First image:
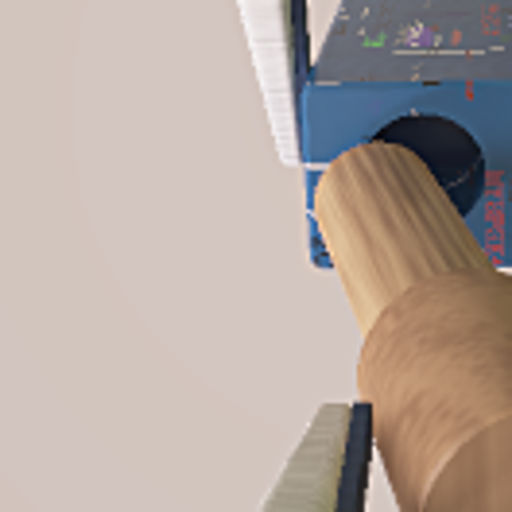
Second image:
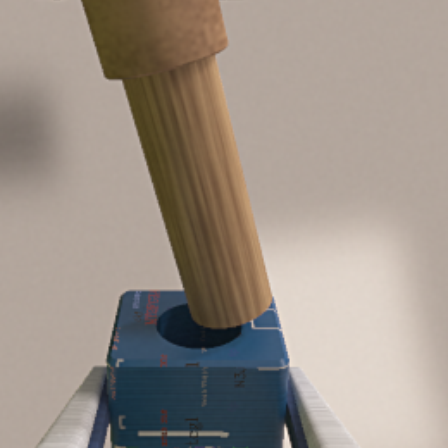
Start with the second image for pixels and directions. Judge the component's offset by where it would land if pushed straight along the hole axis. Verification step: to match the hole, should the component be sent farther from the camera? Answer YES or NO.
NO
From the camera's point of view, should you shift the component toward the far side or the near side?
The near side
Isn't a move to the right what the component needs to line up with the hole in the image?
No
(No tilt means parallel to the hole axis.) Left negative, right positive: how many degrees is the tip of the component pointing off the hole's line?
14.5°
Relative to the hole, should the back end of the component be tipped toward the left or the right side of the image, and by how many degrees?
Toward the right side, 14.5 degrees
